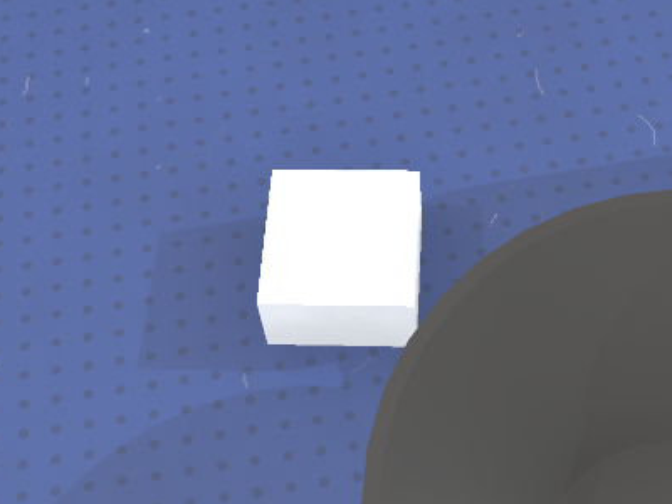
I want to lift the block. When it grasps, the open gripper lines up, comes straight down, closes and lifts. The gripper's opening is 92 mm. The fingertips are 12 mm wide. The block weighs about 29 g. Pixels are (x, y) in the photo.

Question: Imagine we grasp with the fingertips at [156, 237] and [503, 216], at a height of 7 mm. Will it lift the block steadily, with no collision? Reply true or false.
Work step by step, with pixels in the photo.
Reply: Way in: clear.
The fingers overlap it by 15 mm from their tips.
Width at the pads: 38 mm
Once gripped, the pads press on it head-on.
Weight: about 29 g
Center of mass: [343, 257], 12 mm horizontally from the middle of where it's gripped
The pads can hold that.
Answer: true
